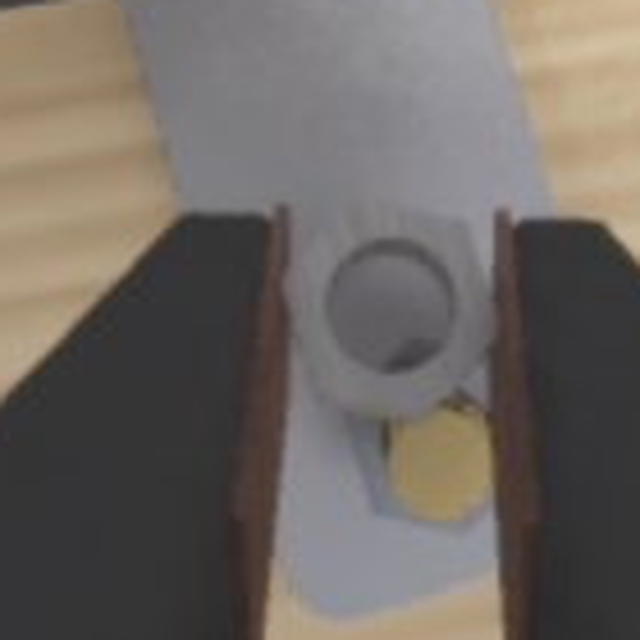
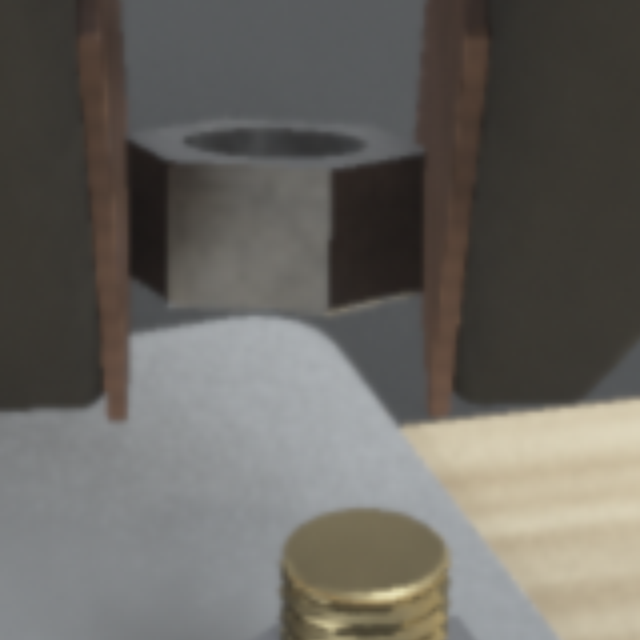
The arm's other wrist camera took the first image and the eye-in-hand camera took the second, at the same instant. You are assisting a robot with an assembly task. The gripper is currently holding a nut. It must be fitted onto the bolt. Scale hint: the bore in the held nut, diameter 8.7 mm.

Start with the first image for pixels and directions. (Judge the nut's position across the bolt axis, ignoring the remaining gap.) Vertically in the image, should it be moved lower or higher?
Lower
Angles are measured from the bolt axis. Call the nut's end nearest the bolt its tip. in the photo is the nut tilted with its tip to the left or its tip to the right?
left
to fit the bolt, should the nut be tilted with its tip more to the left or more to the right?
right
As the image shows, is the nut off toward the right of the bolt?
No
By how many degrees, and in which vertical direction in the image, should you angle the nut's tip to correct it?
16° up
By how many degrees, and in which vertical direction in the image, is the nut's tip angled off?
16° down
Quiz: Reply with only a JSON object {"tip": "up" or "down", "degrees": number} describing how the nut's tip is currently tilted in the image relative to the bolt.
{"tip": "down", "degrees": 16}
